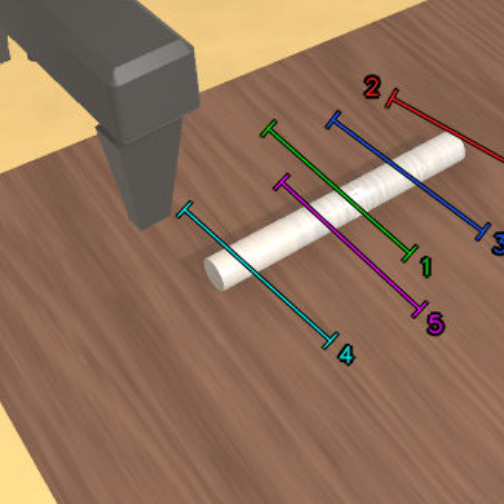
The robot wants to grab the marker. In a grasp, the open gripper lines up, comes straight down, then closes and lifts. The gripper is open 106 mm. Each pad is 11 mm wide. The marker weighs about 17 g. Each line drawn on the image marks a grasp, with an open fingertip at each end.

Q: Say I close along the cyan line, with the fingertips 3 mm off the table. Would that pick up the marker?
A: Yes.
